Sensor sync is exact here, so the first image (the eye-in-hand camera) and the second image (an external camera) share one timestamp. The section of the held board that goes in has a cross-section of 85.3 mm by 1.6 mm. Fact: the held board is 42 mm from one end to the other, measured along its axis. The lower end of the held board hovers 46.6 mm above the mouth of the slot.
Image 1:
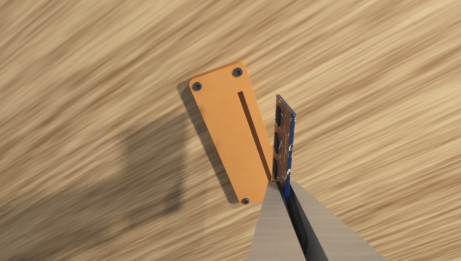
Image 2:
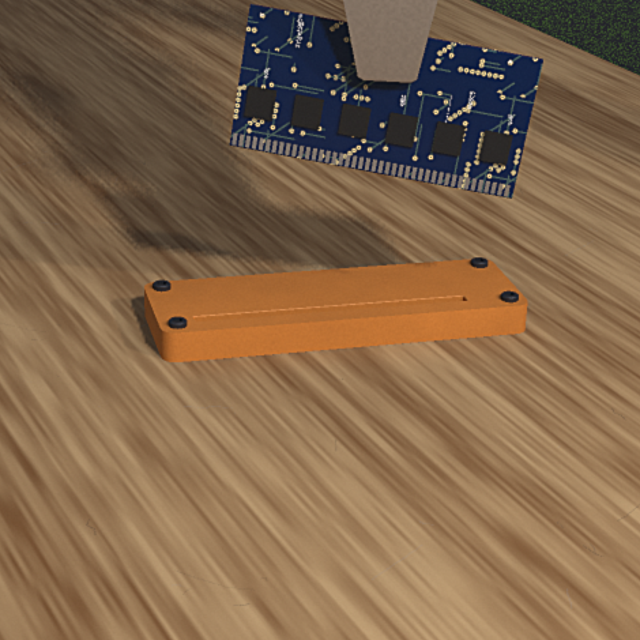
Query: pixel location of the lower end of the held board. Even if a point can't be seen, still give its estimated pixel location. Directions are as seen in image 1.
(273, 167)

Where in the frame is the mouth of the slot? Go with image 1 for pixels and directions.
(257, 144)

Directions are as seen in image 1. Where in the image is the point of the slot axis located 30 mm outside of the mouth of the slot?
(262, 166)

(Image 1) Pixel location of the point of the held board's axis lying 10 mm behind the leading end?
(275, 175)

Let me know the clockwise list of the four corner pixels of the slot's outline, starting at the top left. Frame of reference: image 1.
(236, 92), (242, 91), (274, 186), (270, 188)

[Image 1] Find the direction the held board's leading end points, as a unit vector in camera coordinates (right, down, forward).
[0.04, -0.31, 0.95]

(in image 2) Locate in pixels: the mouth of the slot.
(332, 308)

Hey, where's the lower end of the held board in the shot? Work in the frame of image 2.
(370, 171)

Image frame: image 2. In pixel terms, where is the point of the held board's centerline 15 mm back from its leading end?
(380, 122)

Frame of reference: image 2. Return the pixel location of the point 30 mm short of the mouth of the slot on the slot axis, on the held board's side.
(335, 217)

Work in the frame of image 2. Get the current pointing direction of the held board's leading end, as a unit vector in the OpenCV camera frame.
[-0.17, 0.88, 0.44]

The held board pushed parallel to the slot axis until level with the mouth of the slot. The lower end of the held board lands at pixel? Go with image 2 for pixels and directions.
(364, 315)

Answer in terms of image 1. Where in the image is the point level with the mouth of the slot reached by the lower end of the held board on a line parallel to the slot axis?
(263, 132)

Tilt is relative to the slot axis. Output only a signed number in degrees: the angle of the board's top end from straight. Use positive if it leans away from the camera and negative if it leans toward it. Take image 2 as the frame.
2

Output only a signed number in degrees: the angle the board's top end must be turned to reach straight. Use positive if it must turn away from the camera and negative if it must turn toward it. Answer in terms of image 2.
-2

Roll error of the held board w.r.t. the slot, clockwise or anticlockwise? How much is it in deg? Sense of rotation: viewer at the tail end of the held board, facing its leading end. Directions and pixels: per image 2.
19° clockwise

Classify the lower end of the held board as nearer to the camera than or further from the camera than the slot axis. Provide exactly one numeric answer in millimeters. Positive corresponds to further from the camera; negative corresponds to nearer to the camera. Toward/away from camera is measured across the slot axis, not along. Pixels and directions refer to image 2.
-5

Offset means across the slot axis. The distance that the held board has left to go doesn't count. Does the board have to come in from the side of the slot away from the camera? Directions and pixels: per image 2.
No

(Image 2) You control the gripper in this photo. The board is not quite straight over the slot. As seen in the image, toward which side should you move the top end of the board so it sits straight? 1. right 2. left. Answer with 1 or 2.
2

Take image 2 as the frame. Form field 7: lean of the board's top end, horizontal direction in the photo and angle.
Right, 8°

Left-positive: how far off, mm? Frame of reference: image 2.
-10 mm
